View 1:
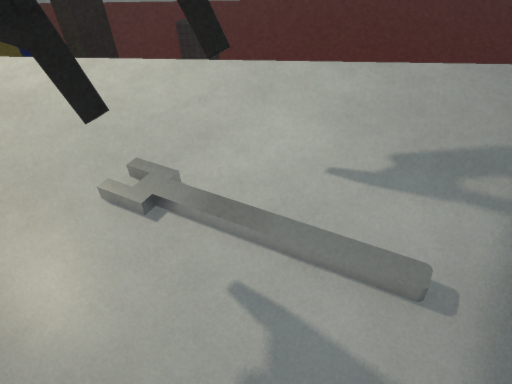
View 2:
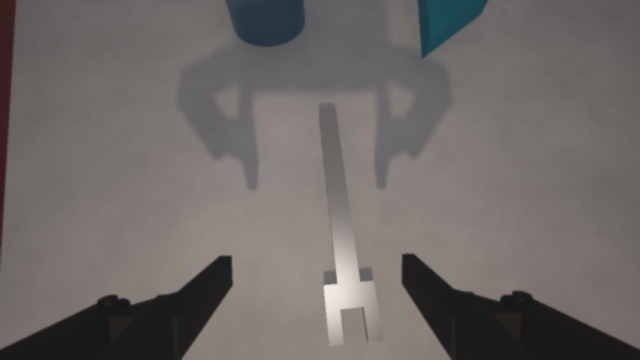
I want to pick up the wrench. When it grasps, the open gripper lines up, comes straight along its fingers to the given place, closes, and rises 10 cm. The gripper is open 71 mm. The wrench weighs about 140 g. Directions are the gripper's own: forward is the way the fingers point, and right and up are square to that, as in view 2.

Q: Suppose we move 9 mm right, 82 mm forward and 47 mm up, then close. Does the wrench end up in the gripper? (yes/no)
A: yes

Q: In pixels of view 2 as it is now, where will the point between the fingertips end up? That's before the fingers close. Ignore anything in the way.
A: (329, 157)

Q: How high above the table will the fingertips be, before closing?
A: 9 mm
